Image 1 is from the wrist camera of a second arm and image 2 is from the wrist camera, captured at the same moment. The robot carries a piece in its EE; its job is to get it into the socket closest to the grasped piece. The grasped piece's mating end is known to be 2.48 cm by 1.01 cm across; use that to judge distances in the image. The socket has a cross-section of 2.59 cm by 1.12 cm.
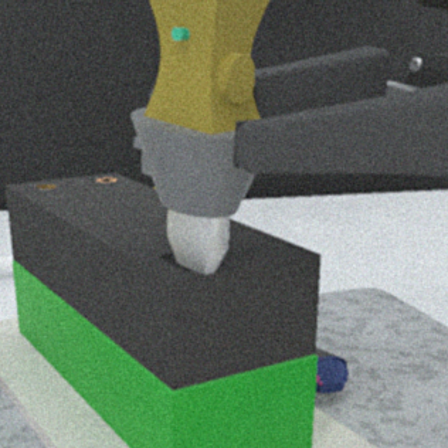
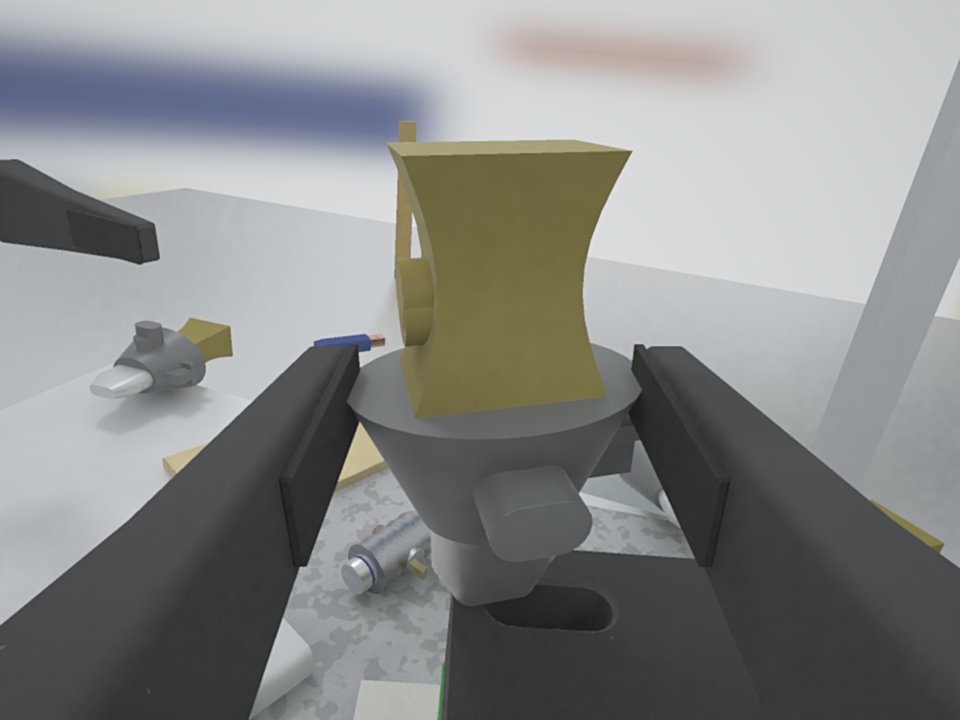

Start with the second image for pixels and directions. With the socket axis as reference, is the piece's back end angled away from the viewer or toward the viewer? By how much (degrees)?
Toward, 1°
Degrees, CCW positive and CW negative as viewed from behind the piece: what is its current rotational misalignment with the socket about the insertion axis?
13°
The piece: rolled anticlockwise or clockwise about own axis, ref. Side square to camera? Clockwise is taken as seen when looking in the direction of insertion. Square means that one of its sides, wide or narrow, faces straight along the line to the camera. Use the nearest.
Anticlockwise
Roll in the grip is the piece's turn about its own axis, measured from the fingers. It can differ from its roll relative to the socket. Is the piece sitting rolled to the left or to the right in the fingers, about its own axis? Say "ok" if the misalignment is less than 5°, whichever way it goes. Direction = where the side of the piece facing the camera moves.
Right
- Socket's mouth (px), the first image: (184, 259)
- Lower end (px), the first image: (196, 266)
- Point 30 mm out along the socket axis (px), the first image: (183, 172)
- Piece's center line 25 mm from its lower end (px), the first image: (199, 193)
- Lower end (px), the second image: (494, 589)
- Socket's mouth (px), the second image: (549, 602)
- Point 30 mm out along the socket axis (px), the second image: (573, 479)
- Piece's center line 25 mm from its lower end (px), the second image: (495, 487)
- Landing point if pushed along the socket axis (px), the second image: (493, 592)
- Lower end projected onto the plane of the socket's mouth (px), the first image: (196, 268)
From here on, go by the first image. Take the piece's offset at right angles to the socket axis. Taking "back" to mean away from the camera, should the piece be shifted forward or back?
back
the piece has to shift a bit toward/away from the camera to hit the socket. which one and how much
away, 11 mm
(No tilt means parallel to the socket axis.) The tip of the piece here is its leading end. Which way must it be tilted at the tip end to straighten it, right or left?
right
